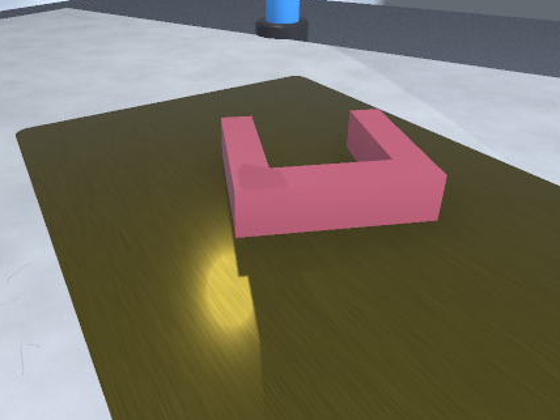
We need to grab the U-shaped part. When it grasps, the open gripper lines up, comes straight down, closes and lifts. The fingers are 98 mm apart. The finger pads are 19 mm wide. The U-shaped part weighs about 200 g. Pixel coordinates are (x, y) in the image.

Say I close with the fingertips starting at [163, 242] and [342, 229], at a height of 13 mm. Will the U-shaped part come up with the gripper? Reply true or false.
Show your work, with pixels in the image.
Way in: clear.
Between the pads: nothing. They close 7 mm to the side of it.
Answer: false
